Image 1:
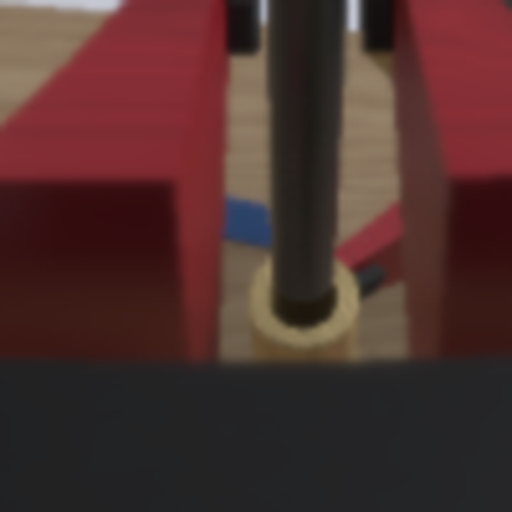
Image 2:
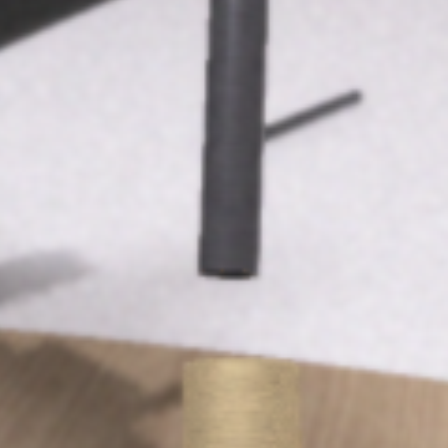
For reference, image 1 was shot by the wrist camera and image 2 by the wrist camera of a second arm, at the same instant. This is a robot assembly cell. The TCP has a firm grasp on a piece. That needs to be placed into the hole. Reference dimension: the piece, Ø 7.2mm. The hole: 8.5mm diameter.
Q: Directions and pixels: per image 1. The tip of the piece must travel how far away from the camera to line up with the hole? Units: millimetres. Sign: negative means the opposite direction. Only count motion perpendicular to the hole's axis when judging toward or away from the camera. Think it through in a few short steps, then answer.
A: Image 1: leading end at (302, 273), hole at (303, 297)
Image 2: leading end at (228, 274), hole at (241, 365)
Let g be the gap along the axis, d the offset away from image 1's camera, and s the offset to the right in image 1
s ≈ 0.0 mm
In image 1 it looks 2.7 mm out along the axis: 0.41 g + 0.91 d = 2.7
In image 2 it looks 10.5 mm out along the axis: 0.99 g + 0.08 d + 0.1 s = 10.5
Solving: g = 10.8 mm, d = -1.9 mm
So: 1.9

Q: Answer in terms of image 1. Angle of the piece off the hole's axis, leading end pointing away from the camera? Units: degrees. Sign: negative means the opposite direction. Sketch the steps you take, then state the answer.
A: Leading end at (302, 273)
30 mm back along its center line: (305, 127)
If it were straight, that would be at (299, 143)
The difference has a component of 15.5 px further from the camera
At about 8.87 px/mm, that's 15.5 / 8.87 = 1.7 mm
Its rear end leans asin(1.7 / 30) = 3° that way, so its leading end points nearer to the camera
So: -3
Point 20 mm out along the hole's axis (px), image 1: (301, 222)
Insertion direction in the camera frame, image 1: [0.02, 0.65, 0.76]
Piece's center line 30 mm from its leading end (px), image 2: (237, 33)
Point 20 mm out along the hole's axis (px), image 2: (241, 195)
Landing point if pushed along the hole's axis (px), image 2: (228, 366)
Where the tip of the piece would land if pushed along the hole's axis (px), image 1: (303, 311)
